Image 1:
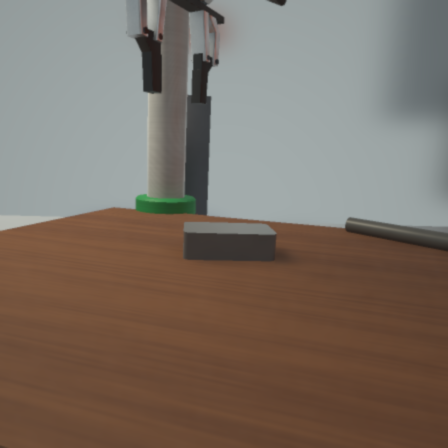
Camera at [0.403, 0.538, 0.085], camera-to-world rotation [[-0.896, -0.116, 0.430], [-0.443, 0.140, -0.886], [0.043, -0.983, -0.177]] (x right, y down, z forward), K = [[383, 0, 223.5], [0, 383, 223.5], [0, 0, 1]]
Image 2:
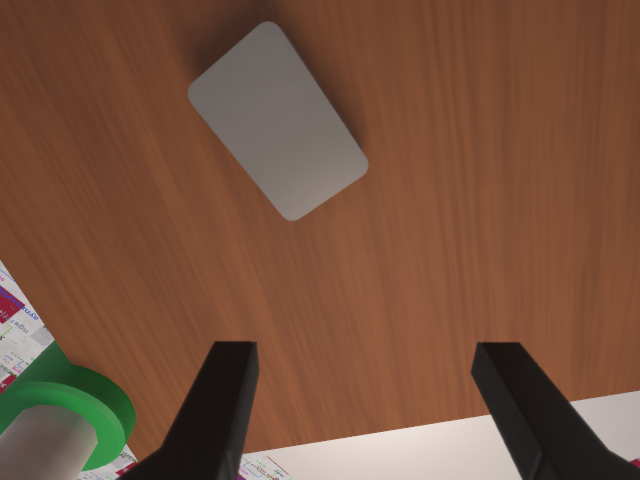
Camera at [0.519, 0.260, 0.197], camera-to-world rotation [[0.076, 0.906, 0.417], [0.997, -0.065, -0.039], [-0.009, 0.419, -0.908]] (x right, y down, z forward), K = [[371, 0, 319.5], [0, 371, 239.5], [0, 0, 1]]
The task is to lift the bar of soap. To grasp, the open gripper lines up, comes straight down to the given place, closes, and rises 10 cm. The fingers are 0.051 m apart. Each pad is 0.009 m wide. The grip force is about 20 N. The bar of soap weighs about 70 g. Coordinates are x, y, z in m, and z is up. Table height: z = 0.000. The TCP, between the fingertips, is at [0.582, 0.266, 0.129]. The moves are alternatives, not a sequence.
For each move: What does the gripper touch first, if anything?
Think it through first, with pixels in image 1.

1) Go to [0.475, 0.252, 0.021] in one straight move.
Path of the gripper's tip: [177, 98] to [300, 242]
Height above the table: 0.129 m to 0.021 m
Nothing is in the way.
Answer: Nothing

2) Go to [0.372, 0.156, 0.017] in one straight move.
Path of the gripper's tip: [177, 98] to [444, 243]
Height above the table: 0.129 m to 0.017 m
Nothing is in the way.
Answer: Nothing

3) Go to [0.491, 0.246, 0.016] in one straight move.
Path of the gripper's tip: [177, 98] to [283, 244]
Height above the table: 0.129 m to 0.016 m
Nothing is in the way.
Answer: Nothing
